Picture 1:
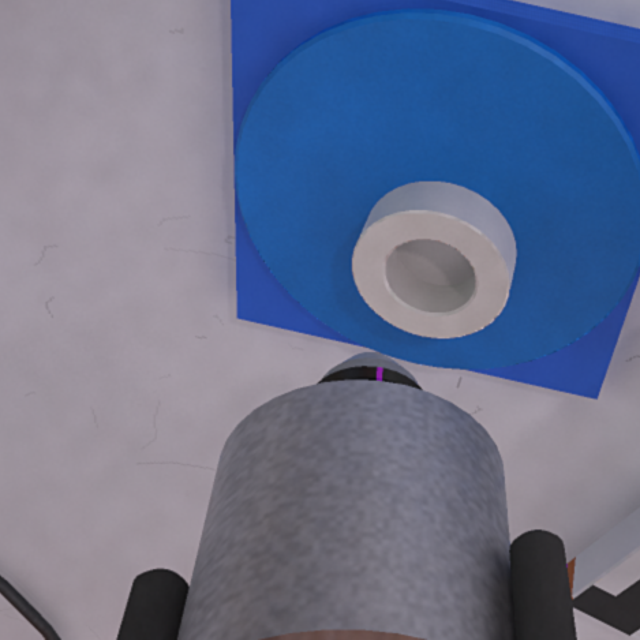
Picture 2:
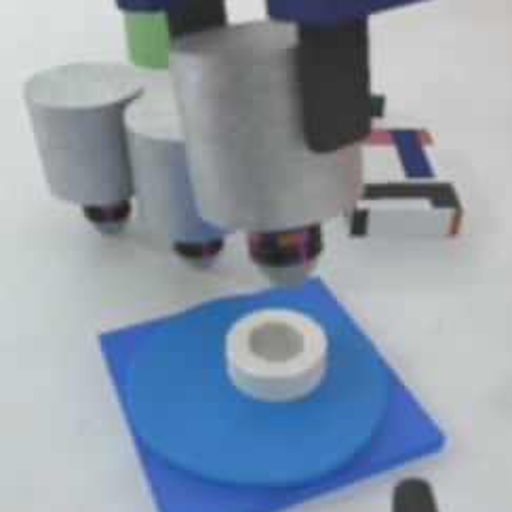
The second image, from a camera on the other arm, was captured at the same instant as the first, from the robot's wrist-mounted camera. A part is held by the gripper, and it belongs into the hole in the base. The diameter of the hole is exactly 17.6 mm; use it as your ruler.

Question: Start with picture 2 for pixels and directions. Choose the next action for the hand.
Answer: Tilt the part's rear end 7° to the right and 9° toward the viewer, pivoting on its leading end. Move the part 0.33 cm to the left and 0.36 cm away from the viewer. Then slide it straight in.

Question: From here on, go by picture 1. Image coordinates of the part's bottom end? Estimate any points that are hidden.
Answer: (371, 373)

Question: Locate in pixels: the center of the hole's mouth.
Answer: (429, 278)

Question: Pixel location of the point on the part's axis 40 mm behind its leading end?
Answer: (357, 572)

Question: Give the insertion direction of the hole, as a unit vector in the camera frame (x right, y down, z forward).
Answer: [0.15, -0.63, 0.76]

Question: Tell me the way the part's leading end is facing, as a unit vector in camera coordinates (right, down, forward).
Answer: [-0.05, -0.63, 0.78]

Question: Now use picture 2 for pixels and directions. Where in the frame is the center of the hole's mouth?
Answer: (276, 340)

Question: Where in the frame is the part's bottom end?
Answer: (289, 279)

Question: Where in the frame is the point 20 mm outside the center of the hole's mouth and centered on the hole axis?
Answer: (277, 289)

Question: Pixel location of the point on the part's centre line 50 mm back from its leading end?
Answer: (267, 90)

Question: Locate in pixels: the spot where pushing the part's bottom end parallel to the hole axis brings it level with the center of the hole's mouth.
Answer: (287, 349)

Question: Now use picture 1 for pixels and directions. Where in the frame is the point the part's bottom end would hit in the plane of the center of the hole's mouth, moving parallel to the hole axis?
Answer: (404, 279)

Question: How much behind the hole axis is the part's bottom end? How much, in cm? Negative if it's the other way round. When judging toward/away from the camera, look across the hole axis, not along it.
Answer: 0.21

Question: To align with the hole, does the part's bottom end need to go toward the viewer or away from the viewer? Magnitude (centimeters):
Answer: Toward, 0.21 cm

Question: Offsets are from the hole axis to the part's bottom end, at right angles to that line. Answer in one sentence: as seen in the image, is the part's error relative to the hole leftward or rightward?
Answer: Its error is leftward.

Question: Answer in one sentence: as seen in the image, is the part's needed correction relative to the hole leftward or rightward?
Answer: Its needed correction is rightward.

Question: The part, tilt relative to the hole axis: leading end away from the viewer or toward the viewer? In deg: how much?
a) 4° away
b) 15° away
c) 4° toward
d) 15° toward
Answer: a

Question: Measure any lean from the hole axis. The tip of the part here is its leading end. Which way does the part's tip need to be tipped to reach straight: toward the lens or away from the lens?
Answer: Toward the lens, by 4°.
